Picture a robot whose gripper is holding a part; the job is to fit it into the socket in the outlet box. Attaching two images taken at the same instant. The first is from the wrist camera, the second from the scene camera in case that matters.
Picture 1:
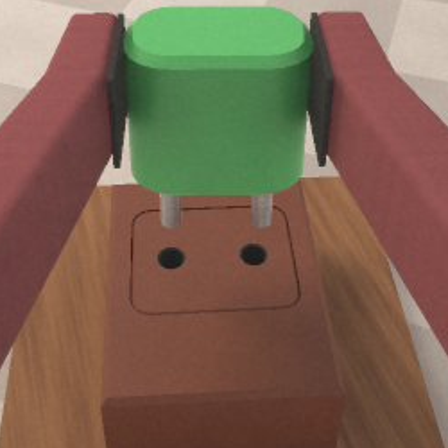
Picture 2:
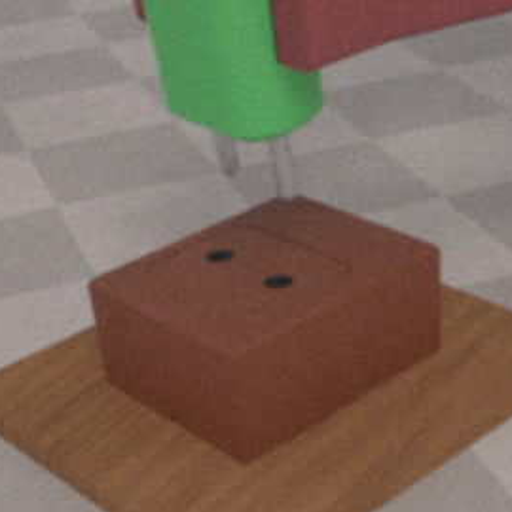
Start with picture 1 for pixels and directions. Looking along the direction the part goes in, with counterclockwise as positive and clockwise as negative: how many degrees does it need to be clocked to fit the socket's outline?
3°

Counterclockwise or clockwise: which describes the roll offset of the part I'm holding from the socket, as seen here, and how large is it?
Clockwise, 3°.

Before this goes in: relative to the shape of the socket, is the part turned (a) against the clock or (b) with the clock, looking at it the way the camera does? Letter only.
b

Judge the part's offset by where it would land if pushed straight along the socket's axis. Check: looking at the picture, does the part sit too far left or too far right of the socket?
Too far right

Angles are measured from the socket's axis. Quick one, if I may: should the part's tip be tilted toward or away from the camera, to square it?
Away

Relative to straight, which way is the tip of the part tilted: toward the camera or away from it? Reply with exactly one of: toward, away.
toward

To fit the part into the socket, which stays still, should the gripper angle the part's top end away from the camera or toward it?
Angle the top end 6 degrees toward the camera.

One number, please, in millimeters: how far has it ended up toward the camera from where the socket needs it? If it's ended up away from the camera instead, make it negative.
+5.3 mm

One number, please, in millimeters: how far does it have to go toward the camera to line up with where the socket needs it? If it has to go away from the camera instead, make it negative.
-5.3 mm
